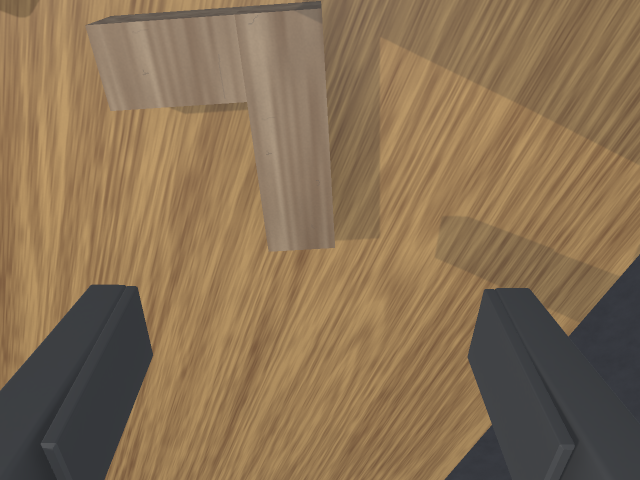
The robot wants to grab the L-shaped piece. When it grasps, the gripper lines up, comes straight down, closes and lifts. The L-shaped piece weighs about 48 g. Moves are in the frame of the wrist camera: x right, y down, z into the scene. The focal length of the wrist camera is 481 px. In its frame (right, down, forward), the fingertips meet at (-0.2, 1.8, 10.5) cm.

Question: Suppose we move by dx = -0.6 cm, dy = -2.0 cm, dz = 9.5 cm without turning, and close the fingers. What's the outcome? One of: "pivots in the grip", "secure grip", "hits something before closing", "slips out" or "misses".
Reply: secure grip

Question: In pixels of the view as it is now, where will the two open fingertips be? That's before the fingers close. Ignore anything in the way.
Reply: (214, 233) and (387, 235)

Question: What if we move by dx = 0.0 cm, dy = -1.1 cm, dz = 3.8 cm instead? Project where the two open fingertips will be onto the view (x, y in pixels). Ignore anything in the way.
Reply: (192, 263) and (433, 266)

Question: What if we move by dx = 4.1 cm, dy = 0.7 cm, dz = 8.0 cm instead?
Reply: (327, 303) and (512, 304)
